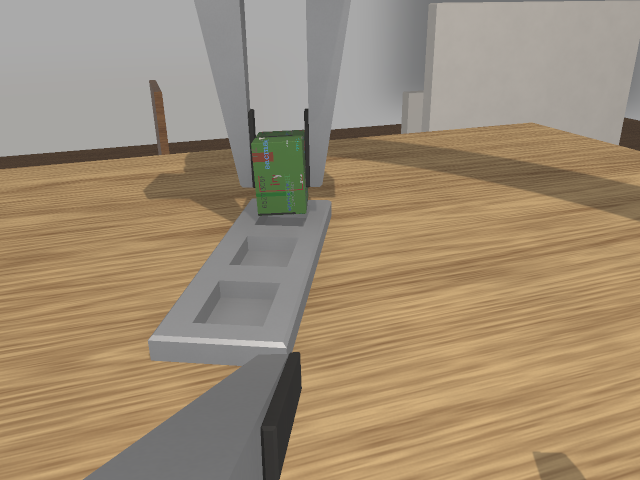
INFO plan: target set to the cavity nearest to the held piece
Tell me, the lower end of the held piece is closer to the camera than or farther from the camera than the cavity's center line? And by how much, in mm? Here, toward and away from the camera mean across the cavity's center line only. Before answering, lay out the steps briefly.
Lower end at (284,205), cavity at (284,214)
Gap along the axis ≈ 5.3 mm
Pushed straight in, it lands at (284,214)
Its miss has a component of 0.1 px farther from the camera
Scale that way ≈ 0.61 px/mm
Offset = 0.1 / 0.61 = 0.2 mm
So: 0.2 mm farther
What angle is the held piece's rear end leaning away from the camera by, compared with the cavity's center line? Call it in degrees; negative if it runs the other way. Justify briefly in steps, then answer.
If it were straight, the held piece would be seen about 71° from end-on
It's seen about 73° from end-on
Its rear end leans 73 - 71 = 2° farther from the camera, so its lower end points closer to the camera
So: 2
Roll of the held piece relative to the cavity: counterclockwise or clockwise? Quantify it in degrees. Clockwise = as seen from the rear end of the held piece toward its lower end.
6° counterclockwise
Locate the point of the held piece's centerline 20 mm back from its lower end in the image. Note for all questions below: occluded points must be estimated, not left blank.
(281,170)
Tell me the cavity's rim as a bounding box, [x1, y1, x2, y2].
[254, 204, 311, 226]
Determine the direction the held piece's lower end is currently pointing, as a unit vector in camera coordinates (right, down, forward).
[0.05, 0.93, 0.36]
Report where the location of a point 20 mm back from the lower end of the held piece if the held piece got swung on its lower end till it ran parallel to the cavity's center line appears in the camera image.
(283,170)
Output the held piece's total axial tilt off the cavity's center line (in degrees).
3
